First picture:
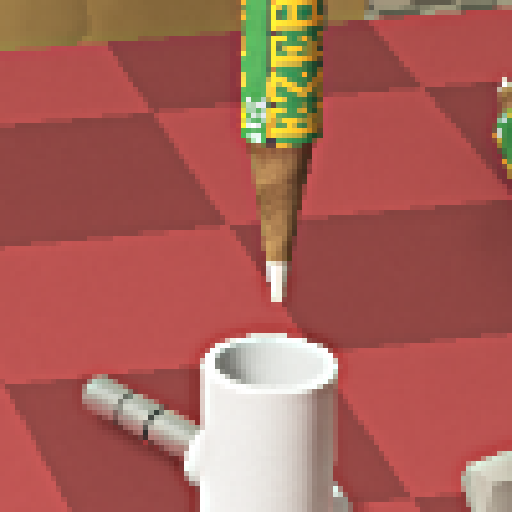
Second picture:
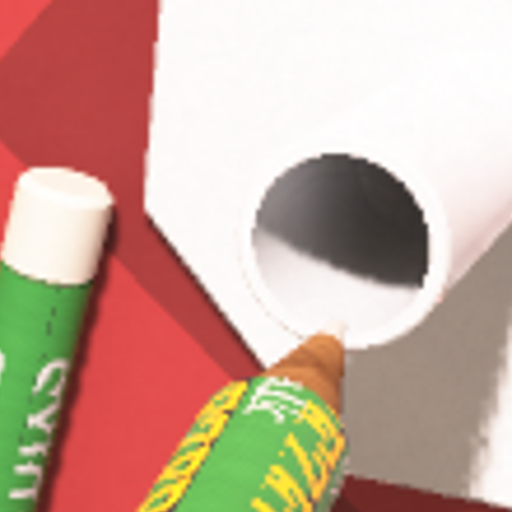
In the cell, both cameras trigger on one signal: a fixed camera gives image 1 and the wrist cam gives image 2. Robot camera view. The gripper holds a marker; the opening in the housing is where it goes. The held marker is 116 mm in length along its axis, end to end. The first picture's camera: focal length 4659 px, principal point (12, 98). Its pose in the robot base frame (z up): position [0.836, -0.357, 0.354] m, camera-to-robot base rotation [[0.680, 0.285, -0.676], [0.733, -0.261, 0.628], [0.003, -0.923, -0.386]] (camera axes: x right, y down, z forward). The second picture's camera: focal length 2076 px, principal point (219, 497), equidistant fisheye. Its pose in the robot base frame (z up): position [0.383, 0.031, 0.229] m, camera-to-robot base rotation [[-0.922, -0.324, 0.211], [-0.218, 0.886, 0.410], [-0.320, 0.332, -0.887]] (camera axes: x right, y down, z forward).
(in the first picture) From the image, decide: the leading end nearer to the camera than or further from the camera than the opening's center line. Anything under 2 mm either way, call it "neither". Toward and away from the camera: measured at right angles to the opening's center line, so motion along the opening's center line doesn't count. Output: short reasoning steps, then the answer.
The first picture: leading end at (277, 301), opening at (270, 363)
The second picture: leading end at (338, 324), opening at (340, 244)
Let g be the gap along the axis, d the offset away from the first picture's camera, and s the offset to the right in the first picture
s ≈ 0.9 mm
In the first picture it looks 8.9 mm out along the axis: 0.9 g + 0.44 d = 8.9
In the second picture it looks 5.1 mm across the axis (down is positive): 0.98 d - 0.21 s = 5.1
Solving: g = 7.3 mm, d = 5.4 mm
=> further

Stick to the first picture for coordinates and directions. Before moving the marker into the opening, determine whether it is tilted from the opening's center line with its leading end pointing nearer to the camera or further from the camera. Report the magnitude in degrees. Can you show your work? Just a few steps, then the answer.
If it were straight, the marker would be seen about 65° from end-on
It's seen about 72° from end-on
Its back end leans 72 - 65 = 7° further from the camera, so its leading end points nearer to the camera
=> 7° nearer
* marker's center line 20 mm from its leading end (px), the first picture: (280, 168)
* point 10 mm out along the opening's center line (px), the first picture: (271, 300)
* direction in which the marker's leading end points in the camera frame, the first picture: [0.00, 0.97, 0.26]
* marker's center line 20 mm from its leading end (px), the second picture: (286, 421)
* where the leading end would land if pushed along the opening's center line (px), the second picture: (361, 303)
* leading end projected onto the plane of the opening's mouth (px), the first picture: (276, 347)
